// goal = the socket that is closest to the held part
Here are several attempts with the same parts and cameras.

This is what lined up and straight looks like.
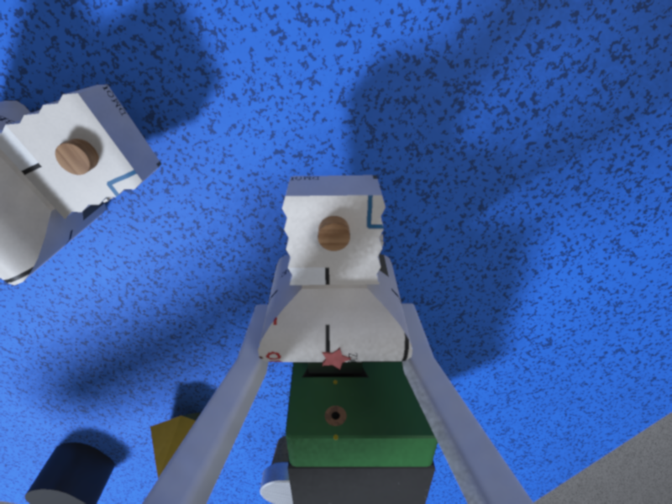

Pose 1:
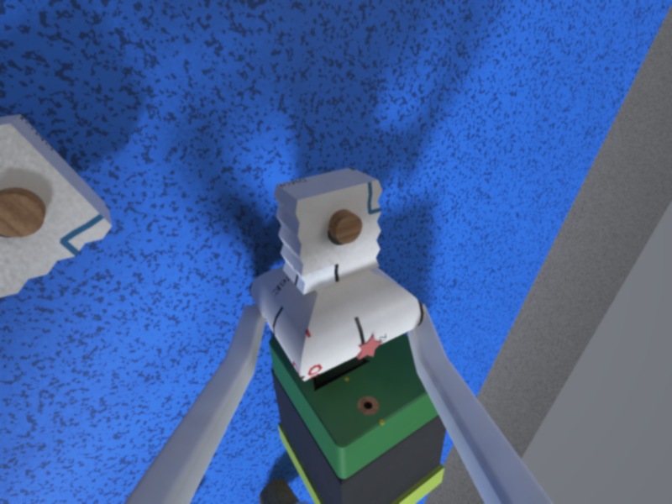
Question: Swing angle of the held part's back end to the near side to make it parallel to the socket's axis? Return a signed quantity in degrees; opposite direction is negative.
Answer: -0.8
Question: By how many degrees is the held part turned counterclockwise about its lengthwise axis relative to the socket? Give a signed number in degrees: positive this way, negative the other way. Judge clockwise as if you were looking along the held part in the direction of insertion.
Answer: -2.1
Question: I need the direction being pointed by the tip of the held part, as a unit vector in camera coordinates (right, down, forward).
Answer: [0.04, 0.86, 0.51]

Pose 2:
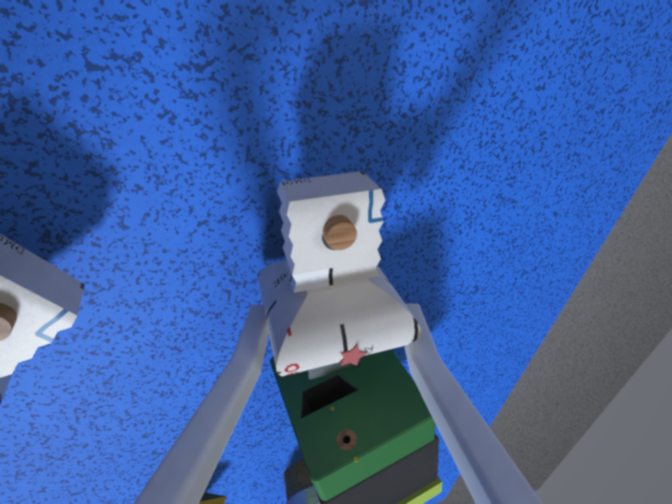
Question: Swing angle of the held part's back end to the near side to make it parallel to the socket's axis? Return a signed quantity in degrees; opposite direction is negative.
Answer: 1.8
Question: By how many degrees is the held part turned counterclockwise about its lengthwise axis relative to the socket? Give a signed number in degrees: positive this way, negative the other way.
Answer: -6.4
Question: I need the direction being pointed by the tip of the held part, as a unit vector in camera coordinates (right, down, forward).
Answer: [0.02, 0.84, 0.54]

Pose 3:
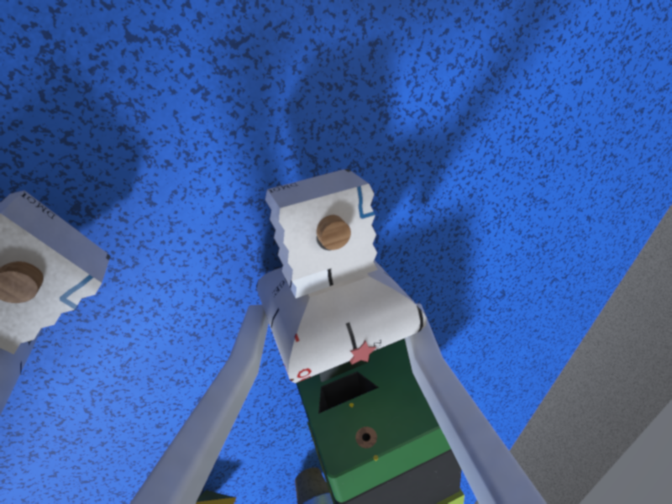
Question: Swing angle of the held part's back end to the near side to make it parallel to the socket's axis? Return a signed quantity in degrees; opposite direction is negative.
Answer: 0.3
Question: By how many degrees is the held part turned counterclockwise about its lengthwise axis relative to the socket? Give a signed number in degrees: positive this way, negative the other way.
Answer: 2.2
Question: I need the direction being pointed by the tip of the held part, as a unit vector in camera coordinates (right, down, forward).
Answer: [0.11, 0.83, 0.54]

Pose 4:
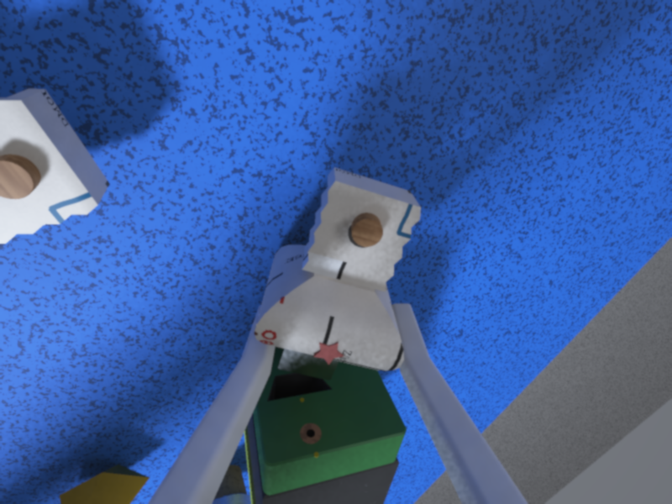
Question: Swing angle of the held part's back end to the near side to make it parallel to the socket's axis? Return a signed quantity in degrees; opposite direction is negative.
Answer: 3.5
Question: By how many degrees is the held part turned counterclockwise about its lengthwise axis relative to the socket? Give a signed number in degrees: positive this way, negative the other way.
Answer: -17.1
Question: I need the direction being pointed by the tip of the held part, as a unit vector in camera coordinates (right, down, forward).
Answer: [-0.30, 0.85, 0.44]

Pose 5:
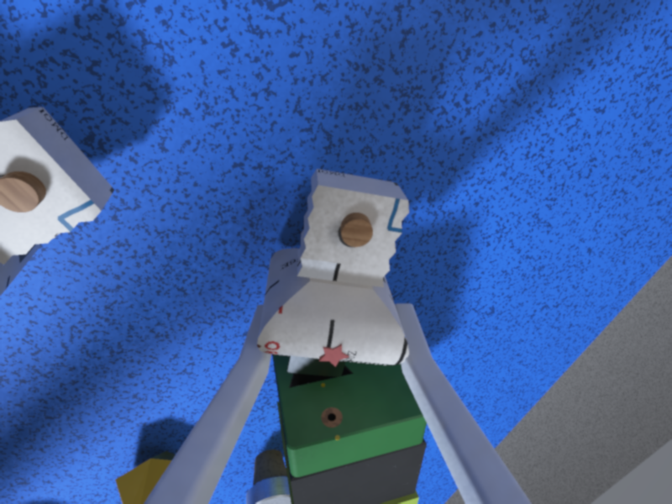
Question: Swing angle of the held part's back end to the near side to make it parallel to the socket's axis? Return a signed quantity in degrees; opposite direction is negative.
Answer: 2.5
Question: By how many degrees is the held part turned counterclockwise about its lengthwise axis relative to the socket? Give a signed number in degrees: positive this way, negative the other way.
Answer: -10.9
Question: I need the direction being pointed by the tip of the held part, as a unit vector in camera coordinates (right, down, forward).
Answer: [-0.20, 0.85, 0.48]
